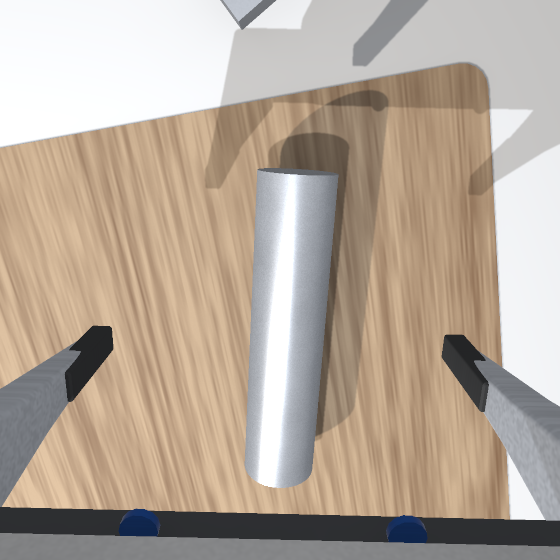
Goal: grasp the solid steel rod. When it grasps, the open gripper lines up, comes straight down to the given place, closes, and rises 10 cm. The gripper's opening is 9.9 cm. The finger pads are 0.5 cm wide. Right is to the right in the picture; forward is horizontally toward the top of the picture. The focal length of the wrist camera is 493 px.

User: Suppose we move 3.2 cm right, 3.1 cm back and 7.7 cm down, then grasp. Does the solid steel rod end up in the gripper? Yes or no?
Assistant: Yes

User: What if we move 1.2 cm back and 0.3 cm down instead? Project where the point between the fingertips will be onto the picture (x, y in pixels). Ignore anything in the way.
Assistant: (278, 372)

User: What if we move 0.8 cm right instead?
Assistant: (305, 342)

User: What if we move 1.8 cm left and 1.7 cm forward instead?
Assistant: (215, 289)

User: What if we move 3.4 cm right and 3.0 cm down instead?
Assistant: (372, 308)
